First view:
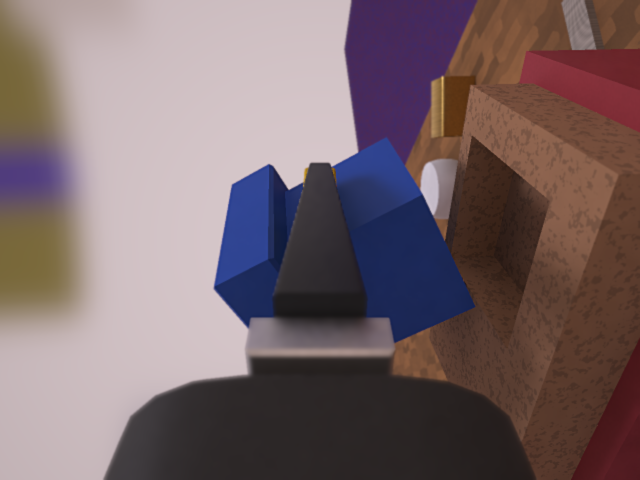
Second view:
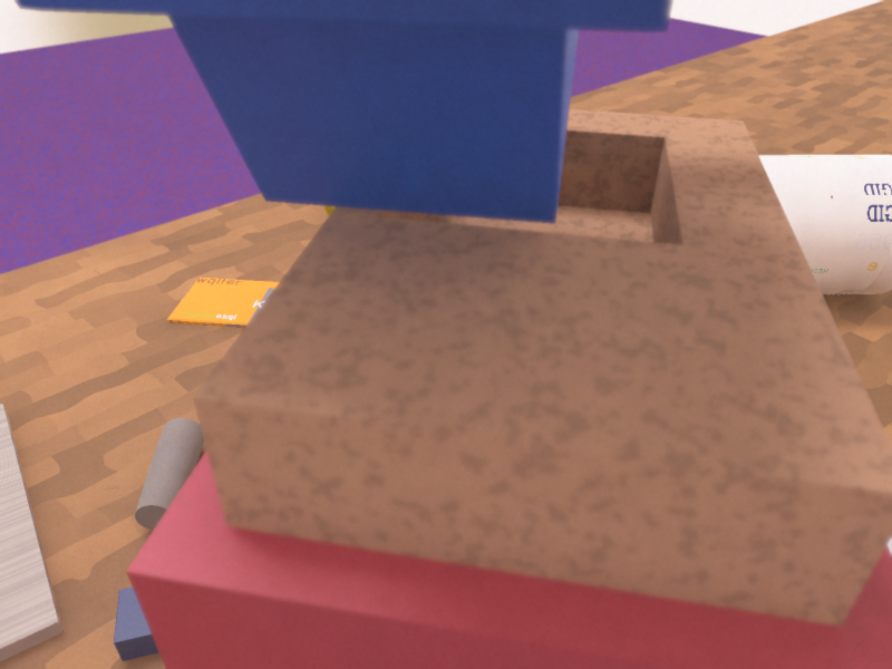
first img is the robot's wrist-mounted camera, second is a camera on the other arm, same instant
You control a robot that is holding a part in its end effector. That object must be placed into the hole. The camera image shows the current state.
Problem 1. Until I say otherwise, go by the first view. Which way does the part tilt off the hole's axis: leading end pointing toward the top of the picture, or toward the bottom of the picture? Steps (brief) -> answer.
Leading end at (428, 217)
20 mm back along its center line: (366, 248)
If it were straight, that would be at (359, 221)
The difference has a component of 27.9 px toward the bottom of the picture
At about 3.48 px/mm, that's 27.9 / 3.48 = 8.0 mm
Its rear end leans asin(8.0 / 20) = 24° that way, so its leading end points toward the top of the picture
Answer: Up
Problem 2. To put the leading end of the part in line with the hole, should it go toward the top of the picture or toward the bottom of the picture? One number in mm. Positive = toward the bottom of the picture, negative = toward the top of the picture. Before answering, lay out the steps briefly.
Leading end at (428, 217), hole at (488, 236)
Gap along the axis ≈ 10.4 mm
Pushed straight in, it lands at (463, 215)
Its miss has a component of 21.8 px toward the top of the picture
Scale that way ≈ 3.68 px/mm
Offset = 21.8 / 3.68 = 5.9 mm
Answer: 5.9
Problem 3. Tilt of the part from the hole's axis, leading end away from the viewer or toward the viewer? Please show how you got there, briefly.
If it were straight, the part would be seen about 71° from end-on
It's seen about 87° from end-on
Its rear end leans 87 - 71 = 16° away from the viewer, so its leading end points toward the viewer
Answer: Toward
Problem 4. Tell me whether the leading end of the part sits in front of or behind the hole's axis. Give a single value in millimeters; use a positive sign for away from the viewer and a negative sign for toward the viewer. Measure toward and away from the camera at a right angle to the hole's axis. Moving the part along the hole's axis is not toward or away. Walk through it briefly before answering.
The first view: leading end at (428, 217), hole at (488, 236)
The second view: leading end at (431, 101), hole at (538, 171)
Let g be the gap along the axis, d the offset away from the first view's camera, and s the offset downward in the first view
s ≈ -5.9 mm
In the first view it looks 15.7 mm out along the axis: 0.9 g + 0.43 d + 0.01 s = 15.7
In the second view it looks -16.0 mm across the axis (right is positive): -0.89 d + 0.46 s = -16.0
Solving: g = 10.4 mm, d = 14.9 mm
Answer: 14.9
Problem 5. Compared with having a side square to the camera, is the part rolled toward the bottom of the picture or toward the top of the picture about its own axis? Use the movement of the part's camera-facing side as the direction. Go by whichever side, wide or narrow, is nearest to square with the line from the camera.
Down
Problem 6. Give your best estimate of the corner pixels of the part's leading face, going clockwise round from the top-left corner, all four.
(386, 137), (422, 194), (475, 307), (432, 233)
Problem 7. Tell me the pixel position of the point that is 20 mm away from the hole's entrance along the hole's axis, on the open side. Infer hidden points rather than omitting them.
(412, 240)
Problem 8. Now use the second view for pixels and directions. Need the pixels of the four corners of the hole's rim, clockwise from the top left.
(436, 120), (664, 137), (683, 245), (376, 216)
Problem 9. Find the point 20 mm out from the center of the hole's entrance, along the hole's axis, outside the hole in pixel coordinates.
(550, 32)
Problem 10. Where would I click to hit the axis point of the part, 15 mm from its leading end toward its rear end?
(417, 12)
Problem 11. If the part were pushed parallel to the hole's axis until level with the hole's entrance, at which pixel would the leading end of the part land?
(432, 169)
